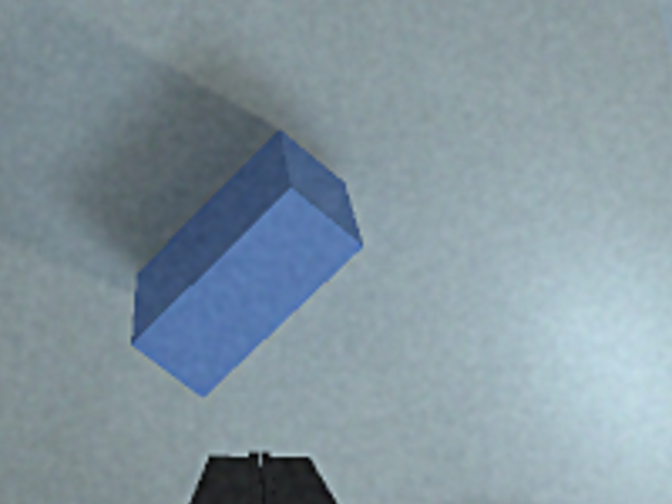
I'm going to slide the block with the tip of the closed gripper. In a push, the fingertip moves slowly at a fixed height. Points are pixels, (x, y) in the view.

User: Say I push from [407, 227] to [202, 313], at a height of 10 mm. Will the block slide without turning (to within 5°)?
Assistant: No

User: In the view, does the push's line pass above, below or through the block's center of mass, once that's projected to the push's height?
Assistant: Below it

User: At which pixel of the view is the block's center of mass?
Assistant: [242, 260]
